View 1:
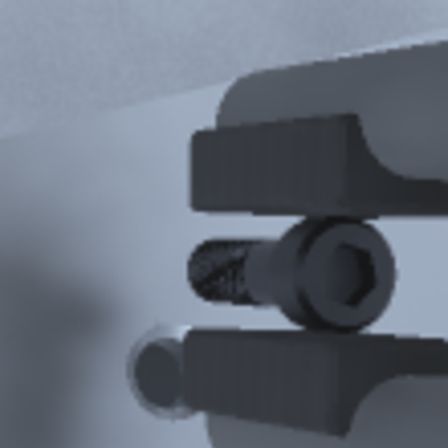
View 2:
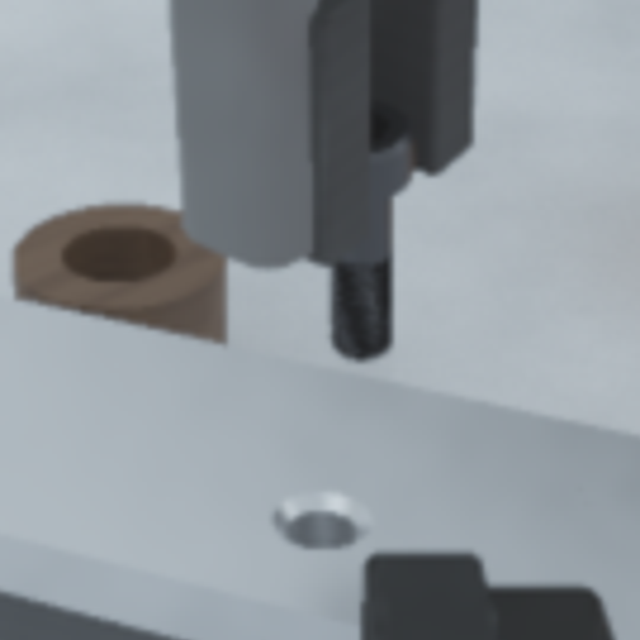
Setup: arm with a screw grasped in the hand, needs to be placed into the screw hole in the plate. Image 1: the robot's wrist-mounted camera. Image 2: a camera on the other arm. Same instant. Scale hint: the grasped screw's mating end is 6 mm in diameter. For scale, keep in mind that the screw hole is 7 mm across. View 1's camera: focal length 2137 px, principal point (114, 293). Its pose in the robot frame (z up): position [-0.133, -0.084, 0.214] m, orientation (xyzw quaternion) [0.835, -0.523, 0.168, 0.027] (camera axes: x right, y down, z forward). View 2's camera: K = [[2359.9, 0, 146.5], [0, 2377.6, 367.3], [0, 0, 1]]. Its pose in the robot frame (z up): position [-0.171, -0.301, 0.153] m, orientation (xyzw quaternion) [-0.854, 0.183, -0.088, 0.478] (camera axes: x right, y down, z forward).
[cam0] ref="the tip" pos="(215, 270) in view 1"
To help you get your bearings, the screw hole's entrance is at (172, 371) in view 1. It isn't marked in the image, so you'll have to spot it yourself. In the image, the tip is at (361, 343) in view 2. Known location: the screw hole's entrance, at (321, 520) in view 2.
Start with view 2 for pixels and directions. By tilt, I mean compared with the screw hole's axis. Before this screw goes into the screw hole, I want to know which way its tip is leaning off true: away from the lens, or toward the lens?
Away from the lens
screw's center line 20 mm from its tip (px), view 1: (319, 274)
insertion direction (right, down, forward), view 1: [-0.31, 0.13, 0.94]
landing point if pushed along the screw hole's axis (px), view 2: (357, 480)
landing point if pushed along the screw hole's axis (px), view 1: (158, 293)
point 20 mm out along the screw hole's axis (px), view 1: (249, 350)
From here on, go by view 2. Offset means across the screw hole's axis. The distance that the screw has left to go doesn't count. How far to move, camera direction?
6.9 mm toward the camera.
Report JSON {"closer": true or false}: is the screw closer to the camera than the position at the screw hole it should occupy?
{"closer": false}
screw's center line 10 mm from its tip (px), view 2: (361, 260)
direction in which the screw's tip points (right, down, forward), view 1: [-0.38, -0.02, 0.92]
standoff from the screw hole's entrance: 15.6 mm
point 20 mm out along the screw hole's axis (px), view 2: (325, 340)
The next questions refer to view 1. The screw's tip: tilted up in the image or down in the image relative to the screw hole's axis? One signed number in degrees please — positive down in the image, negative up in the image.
-9.7
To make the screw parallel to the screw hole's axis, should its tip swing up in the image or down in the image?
down
